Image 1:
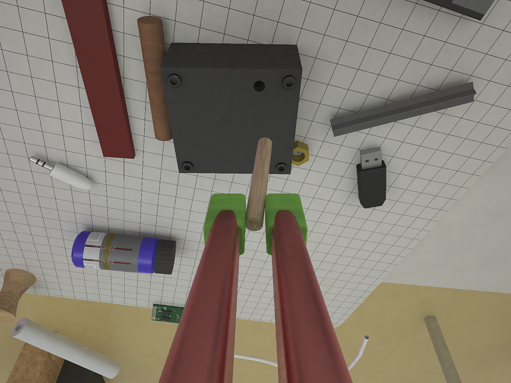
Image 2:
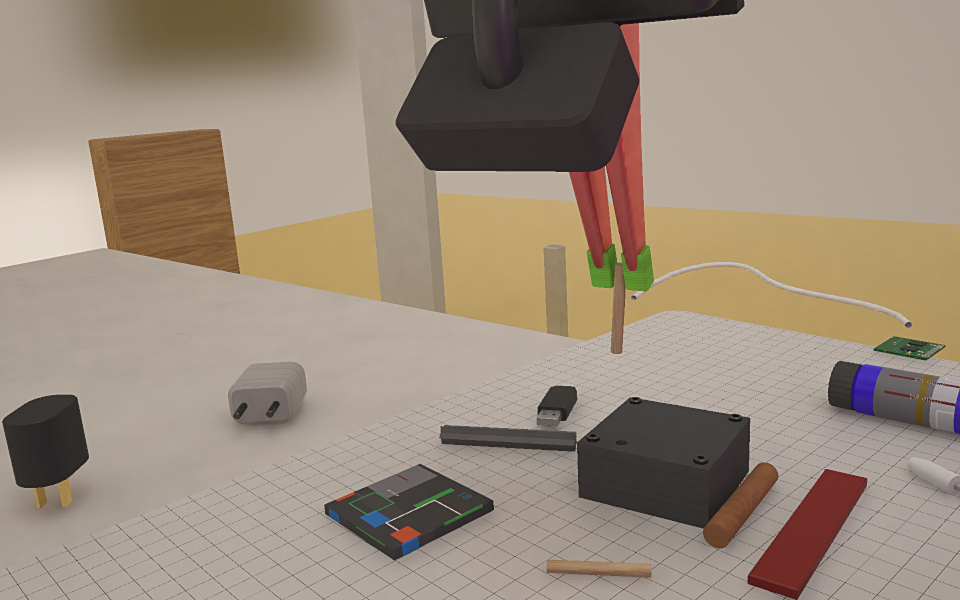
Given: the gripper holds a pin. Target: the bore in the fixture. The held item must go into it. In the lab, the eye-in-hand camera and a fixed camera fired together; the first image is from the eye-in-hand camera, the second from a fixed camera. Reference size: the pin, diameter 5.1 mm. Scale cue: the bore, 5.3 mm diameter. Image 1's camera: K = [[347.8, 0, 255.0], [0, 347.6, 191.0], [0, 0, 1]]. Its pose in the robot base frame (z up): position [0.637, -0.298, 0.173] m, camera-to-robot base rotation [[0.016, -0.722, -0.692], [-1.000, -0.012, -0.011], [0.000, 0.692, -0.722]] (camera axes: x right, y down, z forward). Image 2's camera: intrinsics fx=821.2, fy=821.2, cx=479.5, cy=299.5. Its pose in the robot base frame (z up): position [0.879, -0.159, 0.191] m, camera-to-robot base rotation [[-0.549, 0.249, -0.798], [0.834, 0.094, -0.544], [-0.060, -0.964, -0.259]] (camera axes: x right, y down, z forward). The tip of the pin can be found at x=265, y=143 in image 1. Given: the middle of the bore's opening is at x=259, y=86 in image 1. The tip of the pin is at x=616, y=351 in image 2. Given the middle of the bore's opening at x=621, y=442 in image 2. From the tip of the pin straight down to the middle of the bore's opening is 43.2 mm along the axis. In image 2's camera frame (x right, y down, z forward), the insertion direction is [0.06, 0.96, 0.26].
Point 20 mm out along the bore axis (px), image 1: x=259, y=109
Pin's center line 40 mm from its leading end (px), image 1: x=253, y=223
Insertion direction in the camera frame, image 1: [0.00, -0.69, 0.72]
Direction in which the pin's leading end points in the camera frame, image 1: [0.10, -0.64, 0.76]
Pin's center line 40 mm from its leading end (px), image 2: x=620, y=265
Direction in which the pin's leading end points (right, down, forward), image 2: [0.01, 0.93, 0.36]
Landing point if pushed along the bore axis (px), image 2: x=618, y=442
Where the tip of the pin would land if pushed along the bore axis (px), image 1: x=263, y=86

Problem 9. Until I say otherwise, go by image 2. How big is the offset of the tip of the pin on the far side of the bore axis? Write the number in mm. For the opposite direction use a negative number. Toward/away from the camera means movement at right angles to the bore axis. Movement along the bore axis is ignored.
1

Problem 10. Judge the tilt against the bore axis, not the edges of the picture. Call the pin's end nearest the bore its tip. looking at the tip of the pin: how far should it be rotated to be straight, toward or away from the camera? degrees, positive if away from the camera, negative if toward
-6°

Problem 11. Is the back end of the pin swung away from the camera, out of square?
No

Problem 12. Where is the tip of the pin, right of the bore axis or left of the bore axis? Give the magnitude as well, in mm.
Left, 2 mm

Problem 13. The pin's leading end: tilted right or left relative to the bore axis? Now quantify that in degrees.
Left, 4°

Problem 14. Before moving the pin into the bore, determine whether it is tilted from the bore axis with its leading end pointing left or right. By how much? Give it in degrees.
Left, 4°

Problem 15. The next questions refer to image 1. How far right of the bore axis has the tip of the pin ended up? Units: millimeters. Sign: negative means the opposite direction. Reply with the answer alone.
2

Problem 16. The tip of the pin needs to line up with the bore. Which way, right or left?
Left
